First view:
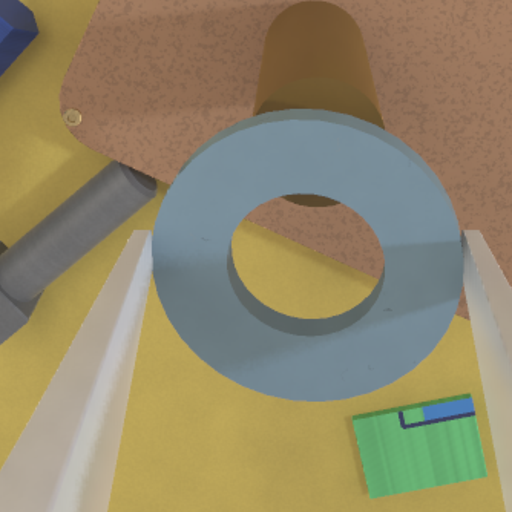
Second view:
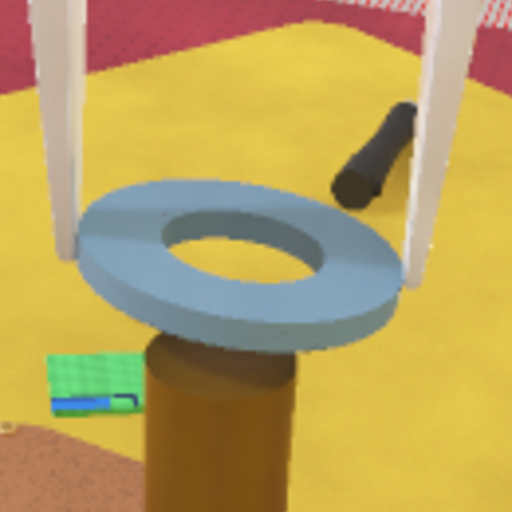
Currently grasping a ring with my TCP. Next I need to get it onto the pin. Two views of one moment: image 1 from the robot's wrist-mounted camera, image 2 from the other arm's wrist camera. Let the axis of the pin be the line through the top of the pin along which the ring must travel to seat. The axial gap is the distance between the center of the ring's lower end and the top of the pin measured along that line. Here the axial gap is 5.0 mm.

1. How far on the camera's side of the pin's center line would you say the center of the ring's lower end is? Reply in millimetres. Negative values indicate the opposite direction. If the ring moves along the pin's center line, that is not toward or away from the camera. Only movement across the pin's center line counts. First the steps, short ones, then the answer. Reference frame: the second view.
The second view: leading end at [239, 274], pin at [221, 358]
The first view: leading end at [308, 250], pin at [317, 143]
Let g be the gap along the axis, d the offset away from the second view's camera, and s the offset to the right in the second view
s ≈ 2.1 mm
In the second view it looks 12.9 mm out along the axis: 0.85 g + 0.52 d = 12.9
In the first view it looks 17.1 mm out along the axis: 0.34 g + 0.94 d - 0.01 s = 17.1
Solving: g = 5.2 mm, d = 16.3 mm
So: -16.3
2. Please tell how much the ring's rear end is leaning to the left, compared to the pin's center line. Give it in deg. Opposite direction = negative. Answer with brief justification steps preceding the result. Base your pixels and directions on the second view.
Leading end at [239, 274]
10 mm back along its center line: [248, 213]
If it were straight, that would be at [242, 214]
The difference has a component of 6.0 px to the right
At about 6.74 px/mm, that's 6.0 / 6.74 = 0.9 mm
Its rear end leans asin(0.9 / 10) = 5° that way, so its leading end points to the left
So: -5
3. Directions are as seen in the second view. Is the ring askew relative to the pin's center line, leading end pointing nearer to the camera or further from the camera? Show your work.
If it were straight, the ring would be seen about 62° from end-on
It's seen about 65° from end-on
Its rear end leans 65 - 62 = 3° further from the camera, so its leading end points nearer to the camera
So: nearer
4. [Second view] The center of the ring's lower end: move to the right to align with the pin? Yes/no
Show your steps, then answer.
Leading end at [239, 274], pin at [221, 358]
Gap along the axis ≈ 5.0 mm
Pushed straight on, it lands at [238, 303]
Its miss has a component of 14.2 px to the right
Scale that way ≈ 6.68 px/mm
Offset = 14.2 / 6.68 = 2.1 mm
So: no
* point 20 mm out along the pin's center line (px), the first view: [319, 191]
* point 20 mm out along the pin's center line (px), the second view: [226, 234]
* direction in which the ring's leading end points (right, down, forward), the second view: [-0.18, 0.82, 0.54]
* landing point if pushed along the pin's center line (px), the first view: [307, 237]
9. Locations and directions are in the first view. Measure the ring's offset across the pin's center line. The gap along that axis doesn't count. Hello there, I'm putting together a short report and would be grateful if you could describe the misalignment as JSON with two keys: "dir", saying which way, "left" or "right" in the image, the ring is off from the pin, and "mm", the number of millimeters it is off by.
{"dir": "left", "mm": 2.0}
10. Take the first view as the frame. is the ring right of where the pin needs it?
no
